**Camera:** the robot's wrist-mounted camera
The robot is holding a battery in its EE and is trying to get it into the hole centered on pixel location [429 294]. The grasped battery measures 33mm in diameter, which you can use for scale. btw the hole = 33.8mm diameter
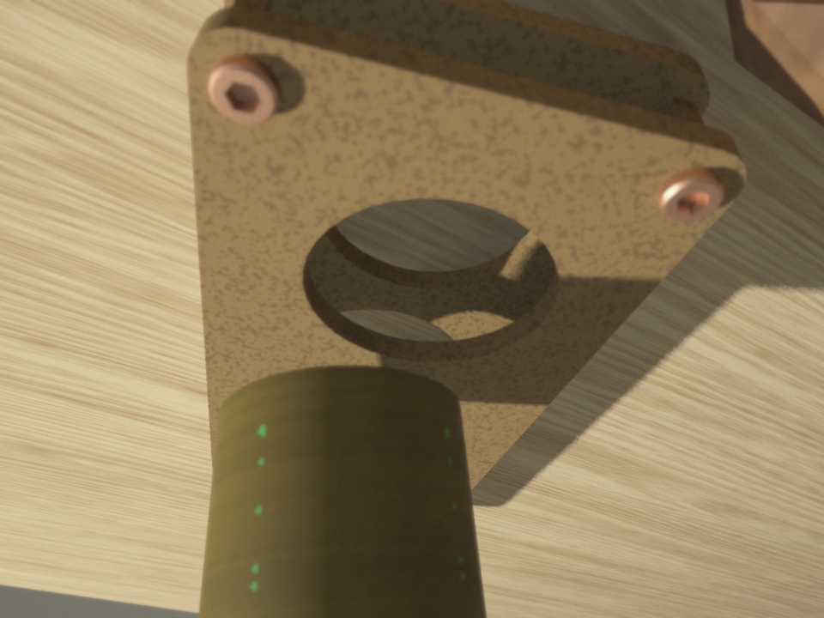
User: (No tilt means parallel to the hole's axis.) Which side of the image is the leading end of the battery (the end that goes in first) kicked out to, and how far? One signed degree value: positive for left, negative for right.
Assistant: 7°
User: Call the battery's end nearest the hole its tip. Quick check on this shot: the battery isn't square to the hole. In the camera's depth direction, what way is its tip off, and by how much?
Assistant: Toward the camera, 5°
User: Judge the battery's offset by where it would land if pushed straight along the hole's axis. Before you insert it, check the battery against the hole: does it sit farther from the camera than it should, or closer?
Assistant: Farther
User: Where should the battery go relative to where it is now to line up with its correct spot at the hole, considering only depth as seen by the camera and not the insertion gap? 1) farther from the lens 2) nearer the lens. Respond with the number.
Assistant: 2
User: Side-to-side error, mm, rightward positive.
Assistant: -10.5 mm
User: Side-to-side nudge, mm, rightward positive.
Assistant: 10.5 mm
